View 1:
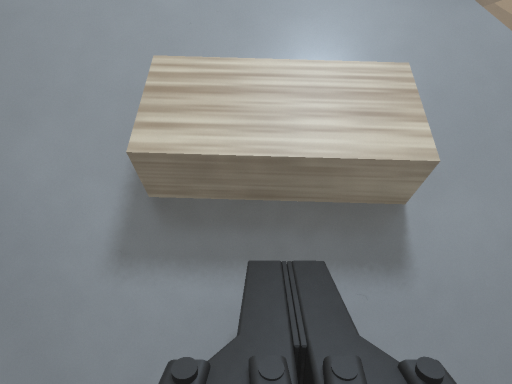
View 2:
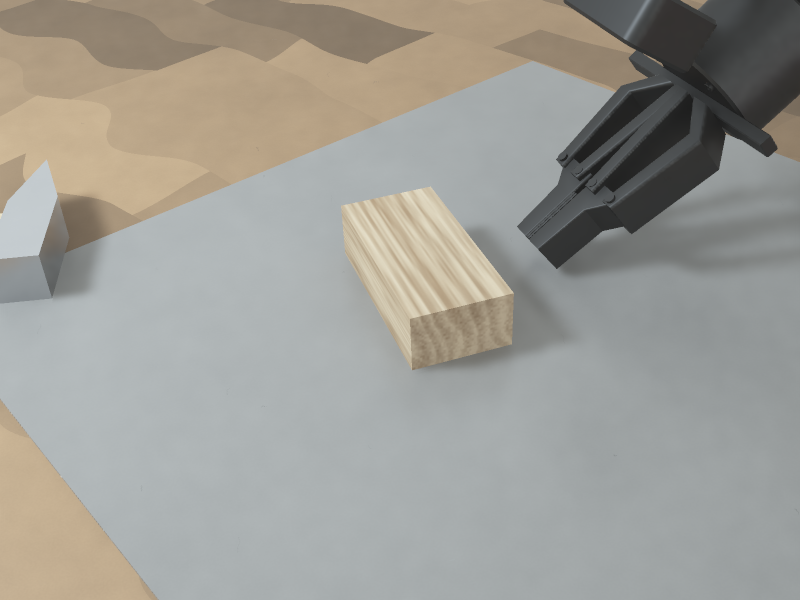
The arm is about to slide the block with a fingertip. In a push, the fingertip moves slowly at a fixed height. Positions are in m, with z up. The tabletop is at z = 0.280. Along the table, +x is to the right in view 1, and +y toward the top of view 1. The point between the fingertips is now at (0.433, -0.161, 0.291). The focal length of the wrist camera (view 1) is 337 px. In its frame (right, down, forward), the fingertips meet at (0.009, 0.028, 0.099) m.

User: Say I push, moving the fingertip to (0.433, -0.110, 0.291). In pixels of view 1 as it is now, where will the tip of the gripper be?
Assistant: (278, 148)

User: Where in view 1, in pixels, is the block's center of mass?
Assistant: (279, 129)

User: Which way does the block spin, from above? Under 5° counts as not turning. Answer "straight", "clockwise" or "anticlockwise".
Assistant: straight

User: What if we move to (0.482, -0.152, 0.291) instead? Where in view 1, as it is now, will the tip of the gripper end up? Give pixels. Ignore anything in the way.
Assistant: (443, 256)
